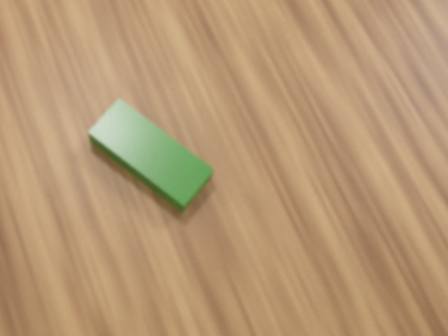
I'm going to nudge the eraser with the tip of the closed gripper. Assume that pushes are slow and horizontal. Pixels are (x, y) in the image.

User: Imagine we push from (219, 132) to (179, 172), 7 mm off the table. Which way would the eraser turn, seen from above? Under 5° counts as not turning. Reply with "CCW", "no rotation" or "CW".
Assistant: CW
